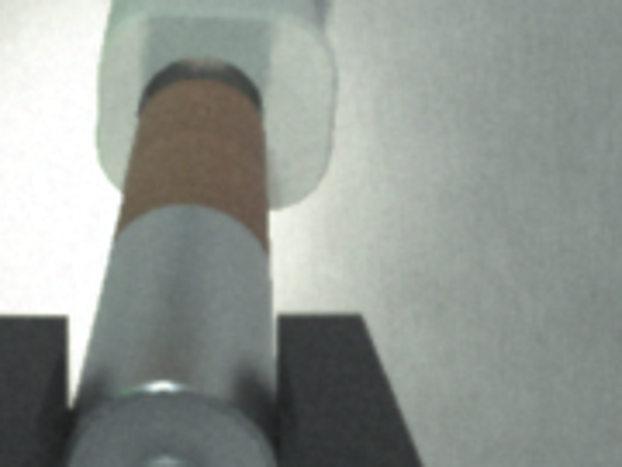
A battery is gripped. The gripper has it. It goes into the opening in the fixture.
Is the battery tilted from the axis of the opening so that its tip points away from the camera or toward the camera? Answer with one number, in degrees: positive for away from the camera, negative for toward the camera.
-1
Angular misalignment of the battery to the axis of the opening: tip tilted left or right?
right
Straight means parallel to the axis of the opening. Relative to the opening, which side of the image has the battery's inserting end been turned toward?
Right
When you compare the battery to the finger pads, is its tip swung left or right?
right
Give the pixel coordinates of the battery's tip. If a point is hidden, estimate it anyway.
[200, 138]
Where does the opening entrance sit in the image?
[200, 116]
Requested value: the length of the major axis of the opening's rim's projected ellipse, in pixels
127
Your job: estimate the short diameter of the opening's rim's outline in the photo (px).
117
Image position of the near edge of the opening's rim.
[198, 56]
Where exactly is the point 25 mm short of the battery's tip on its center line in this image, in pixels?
[192, 222]
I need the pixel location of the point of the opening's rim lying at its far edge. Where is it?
[203, 174]
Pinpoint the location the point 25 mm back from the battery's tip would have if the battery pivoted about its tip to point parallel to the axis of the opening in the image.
[203, 220]
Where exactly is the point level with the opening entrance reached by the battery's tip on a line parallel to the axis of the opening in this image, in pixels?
[199, 115]
